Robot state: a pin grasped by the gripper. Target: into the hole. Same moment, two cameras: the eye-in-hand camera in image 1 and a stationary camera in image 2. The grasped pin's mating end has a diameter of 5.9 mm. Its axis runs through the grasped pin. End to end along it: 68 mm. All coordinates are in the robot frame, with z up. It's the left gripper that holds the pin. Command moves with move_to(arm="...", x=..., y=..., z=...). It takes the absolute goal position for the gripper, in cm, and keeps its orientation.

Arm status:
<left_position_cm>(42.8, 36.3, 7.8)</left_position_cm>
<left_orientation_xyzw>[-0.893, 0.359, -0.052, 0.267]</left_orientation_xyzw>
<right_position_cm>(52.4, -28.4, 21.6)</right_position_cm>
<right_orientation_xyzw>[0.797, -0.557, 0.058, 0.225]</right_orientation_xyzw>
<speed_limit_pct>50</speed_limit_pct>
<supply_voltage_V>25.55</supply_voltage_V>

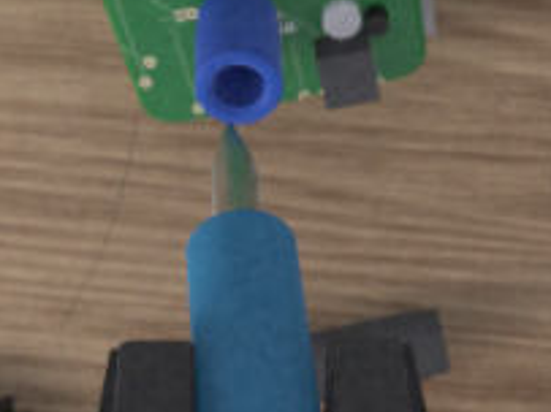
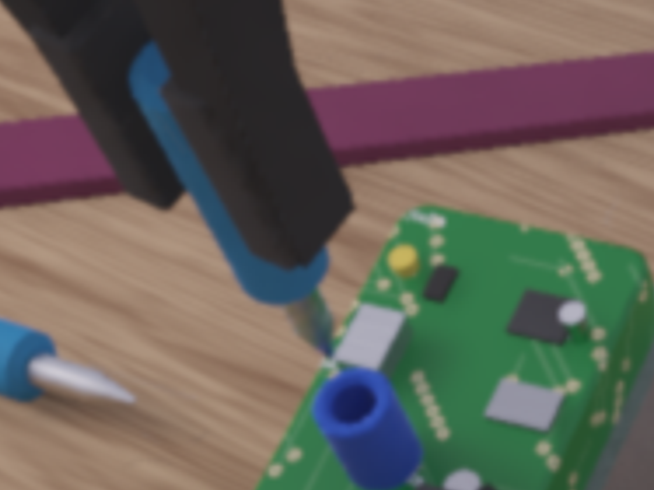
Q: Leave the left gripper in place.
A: move_to(arm="left", x=42.8, y=36.3, z=7.8)
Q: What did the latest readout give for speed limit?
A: 50%
